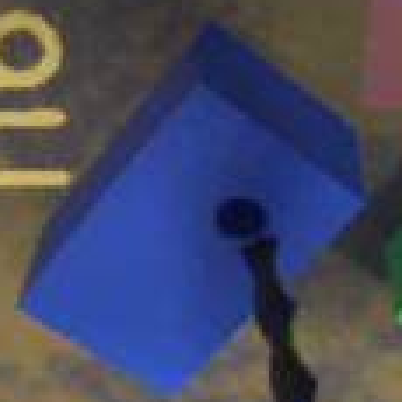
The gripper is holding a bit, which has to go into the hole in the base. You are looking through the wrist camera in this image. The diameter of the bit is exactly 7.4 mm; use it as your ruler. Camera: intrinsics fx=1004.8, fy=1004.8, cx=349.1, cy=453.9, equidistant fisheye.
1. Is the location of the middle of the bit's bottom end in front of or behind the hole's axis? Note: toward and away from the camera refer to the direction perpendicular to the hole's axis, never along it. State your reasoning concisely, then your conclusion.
Leading end at [259, 245], hole at [240, 220]
Gap along the axis ≈ 2.7 mm
Pushed straight in, it lands at [260, 237]
Its miss has a component of 16.1 px away from the viewer
Scale that way ≈ 4.66 px/mm
Offset = 16.1 / 4.66 = 3.5 mm
Final answer: Behind

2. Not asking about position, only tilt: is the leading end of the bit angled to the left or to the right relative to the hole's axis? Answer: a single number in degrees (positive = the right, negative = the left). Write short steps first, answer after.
Leading end at [259, 245]
30 mm back along its center line: [287, 357]
If it were straight, that would be at [256, 349]
The difference has a component of 30.9 px to the right
At about 6.35 px/mm, that's 30.9 / 6.35 = 4.9 mm
Its rear end leans asin(4.9 / 30) = 9° that way, so its leading end points to the left
Final answer: -9

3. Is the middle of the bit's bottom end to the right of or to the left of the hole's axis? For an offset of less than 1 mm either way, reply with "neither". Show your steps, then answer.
Leading end at [259, 245], hole at [240, 220]
Gap along the axis ≈ 2.7 mm
Pushed straight in, it lands at [260, 237]
Its miss has a component of 20.3 px to the right
Scale that way ≈ 5.52 px/mm
Offset = 20.3 / 5.52 = 3.7 mm
Final answer: Right

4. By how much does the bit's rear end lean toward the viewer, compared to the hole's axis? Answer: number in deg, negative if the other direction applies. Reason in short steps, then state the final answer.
Leading end at [259, 245]
30 mm back along its center line: [287, 357]
If it were straight, that would be at [256, 349]
The difference has a component of 7.9 px away from the viewer
At about 4.94 px/mm, that's 7.9 / 4.94 = 1.6 mm
Its rear end leans asin(1.6 / 30) = 3° that way, so its leading end points toward the viewer
Final answer: -3

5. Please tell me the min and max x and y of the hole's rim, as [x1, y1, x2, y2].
[215, 198, 266, 241]

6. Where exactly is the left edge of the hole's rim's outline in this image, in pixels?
[215, 219]

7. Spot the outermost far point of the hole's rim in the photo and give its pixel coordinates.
[239, 241]

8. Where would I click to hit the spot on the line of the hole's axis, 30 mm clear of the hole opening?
[234, 320]

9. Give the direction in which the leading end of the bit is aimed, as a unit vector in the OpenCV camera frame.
[-0.21, -0.74, 0.64]
